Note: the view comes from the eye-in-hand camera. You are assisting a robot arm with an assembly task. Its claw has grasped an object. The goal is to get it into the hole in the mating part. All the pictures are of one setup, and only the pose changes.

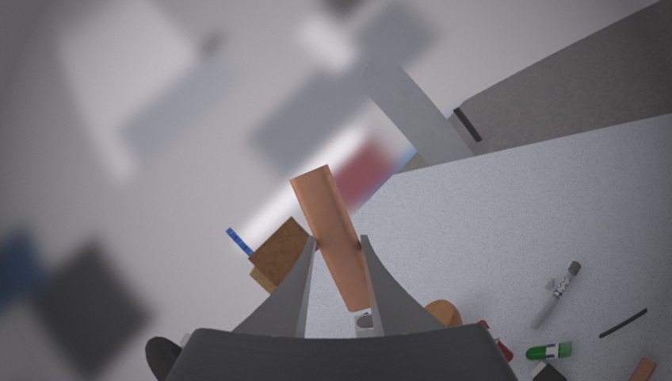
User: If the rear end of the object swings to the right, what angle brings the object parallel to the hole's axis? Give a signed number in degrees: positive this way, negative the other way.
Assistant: 13.6
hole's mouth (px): [375, 320]
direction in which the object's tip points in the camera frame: [0.38, 0.92, 0.10]
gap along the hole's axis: 16.1 mm

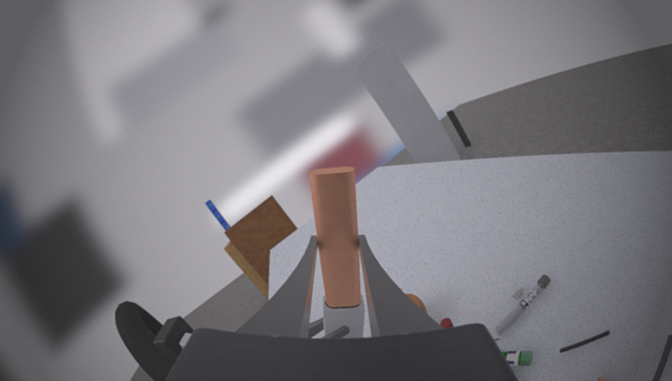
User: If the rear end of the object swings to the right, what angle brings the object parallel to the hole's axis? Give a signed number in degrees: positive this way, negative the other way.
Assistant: 3.5
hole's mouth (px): [343, 302]
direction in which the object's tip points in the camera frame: [0.08, 0.94, 0.33]
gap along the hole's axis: 3.3 mm

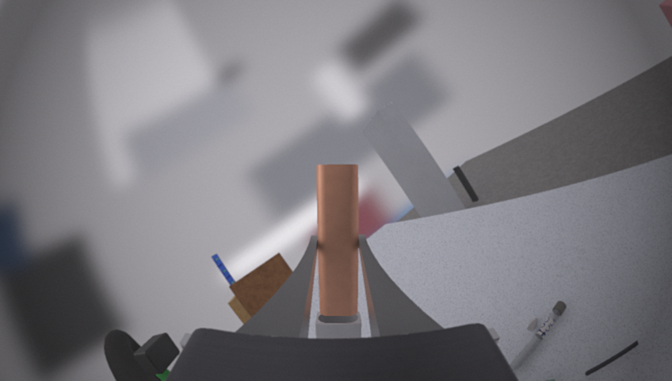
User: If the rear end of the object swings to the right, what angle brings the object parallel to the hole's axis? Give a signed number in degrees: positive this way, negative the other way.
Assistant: -0.4
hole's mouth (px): [338, 317]
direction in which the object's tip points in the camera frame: [0.01, 1.00, 0.03]
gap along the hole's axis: 4.9 mm

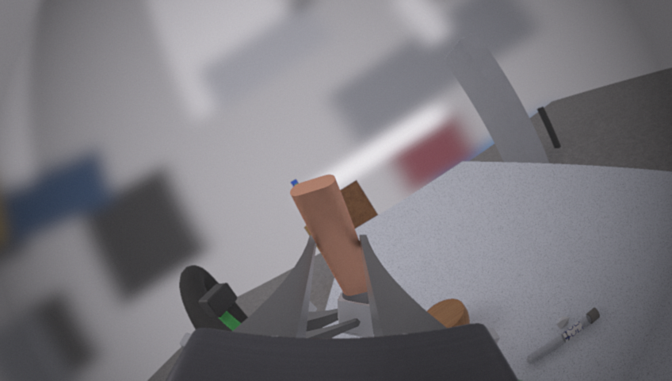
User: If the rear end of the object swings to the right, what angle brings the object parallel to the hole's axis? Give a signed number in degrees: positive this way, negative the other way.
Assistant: 14.7
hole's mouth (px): [358, 296]
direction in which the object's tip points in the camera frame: [0.31, 0.79, 0.53]
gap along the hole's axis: 9.3 mm

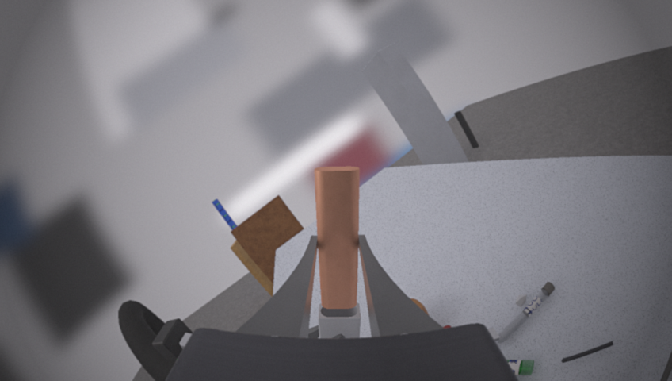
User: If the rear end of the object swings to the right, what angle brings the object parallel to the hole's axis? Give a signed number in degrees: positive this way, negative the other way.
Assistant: 0.0
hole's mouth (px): [339, 310]
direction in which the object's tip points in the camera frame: [0.02, 0.96, 0.27]
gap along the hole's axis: 7.2 mm

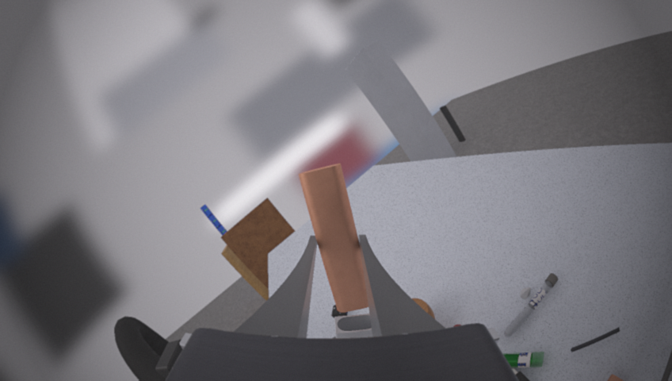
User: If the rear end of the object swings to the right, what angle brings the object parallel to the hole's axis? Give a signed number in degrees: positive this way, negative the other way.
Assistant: 11.2
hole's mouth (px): [356, 322]
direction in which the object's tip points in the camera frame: [0.24, 0.96, 0.17]
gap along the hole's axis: 9.6 mm

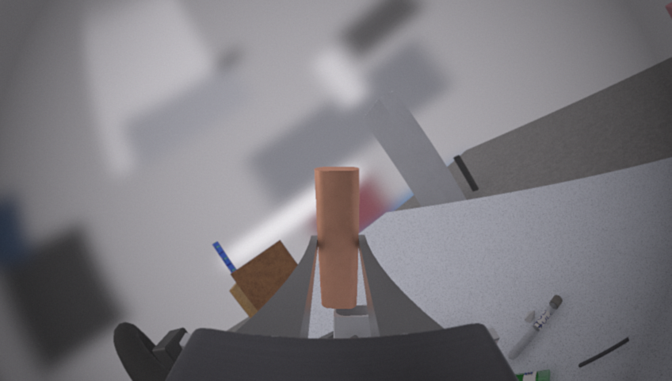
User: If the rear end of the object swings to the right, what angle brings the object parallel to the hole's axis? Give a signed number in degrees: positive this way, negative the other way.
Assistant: -0.1
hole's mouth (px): [354, 310]
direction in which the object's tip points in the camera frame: [0.02, 0.96, 0.27]
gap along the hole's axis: 7.1 mm

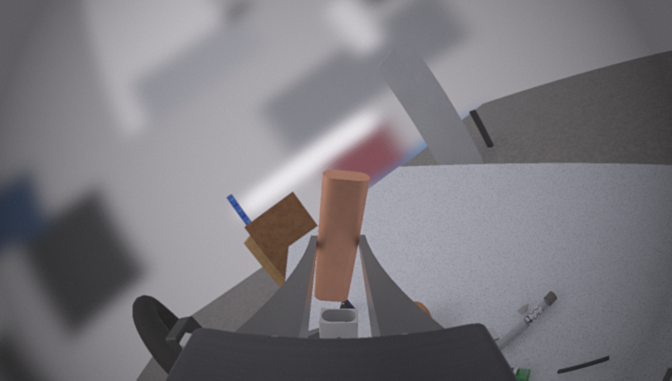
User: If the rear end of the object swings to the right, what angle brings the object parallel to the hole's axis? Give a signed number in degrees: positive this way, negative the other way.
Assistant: -6.3
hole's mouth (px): [338, 315]
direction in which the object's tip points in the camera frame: [-0.09, 0.89, 0.44]
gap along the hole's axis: 20.2 mm
